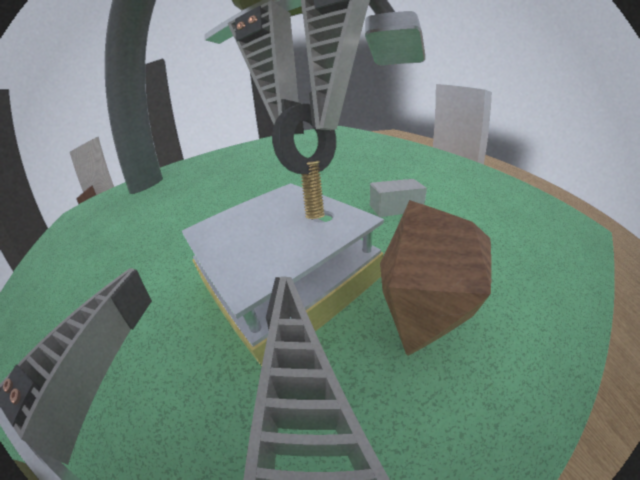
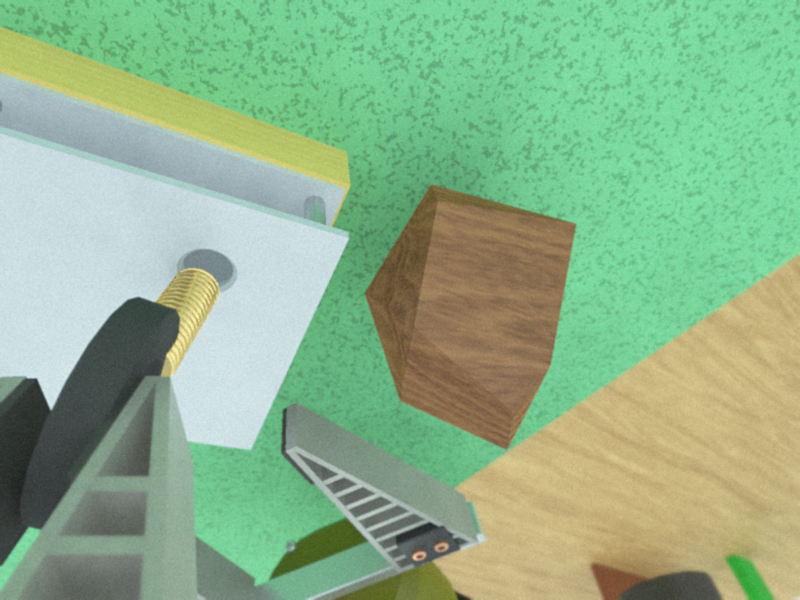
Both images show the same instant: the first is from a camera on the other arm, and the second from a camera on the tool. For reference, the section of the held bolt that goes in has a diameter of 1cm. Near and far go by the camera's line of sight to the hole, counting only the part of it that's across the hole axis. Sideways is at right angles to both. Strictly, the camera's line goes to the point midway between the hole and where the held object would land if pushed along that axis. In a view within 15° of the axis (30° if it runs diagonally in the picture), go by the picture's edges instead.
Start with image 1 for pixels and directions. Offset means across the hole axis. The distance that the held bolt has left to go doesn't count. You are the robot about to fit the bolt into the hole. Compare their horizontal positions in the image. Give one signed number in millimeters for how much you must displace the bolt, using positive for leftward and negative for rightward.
-3.7 mm
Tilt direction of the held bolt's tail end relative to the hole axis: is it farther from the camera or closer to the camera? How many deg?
farther, 13.2°
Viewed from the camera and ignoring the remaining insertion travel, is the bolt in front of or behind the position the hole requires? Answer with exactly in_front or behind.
in_front
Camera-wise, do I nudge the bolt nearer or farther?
farther
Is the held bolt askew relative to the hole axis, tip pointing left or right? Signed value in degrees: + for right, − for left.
1.0
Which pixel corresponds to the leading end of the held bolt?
[315, 216]
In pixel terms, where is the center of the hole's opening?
[322, 216]
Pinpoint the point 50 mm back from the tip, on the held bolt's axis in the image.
[304, 114]
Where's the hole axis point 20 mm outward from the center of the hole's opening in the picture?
[319, 179]
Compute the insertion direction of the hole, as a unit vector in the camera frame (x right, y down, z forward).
[0.07, 0.82, 0.57]
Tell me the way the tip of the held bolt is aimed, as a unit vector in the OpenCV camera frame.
[0.10, 0.92, 0.37]
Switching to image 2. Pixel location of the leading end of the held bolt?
[197, 287]
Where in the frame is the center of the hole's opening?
[207, 271]
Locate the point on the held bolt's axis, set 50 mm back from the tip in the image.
[69, 474]
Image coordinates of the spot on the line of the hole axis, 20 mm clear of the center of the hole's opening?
[190, 339]
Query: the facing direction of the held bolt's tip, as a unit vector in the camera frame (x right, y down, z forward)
[0.00, -0.49, 0.87]
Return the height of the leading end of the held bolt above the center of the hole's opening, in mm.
1.2 mm
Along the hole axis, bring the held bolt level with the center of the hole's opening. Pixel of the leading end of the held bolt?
[198, 283]
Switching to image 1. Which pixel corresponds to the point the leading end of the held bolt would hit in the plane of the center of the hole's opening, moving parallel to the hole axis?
[315, 218]
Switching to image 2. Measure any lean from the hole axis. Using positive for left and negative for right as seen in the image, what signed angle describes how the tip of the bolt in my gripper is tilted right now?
-10.6°
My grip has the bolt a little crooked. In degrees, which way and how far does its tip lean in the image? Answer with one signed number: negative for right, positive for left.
-10.6°
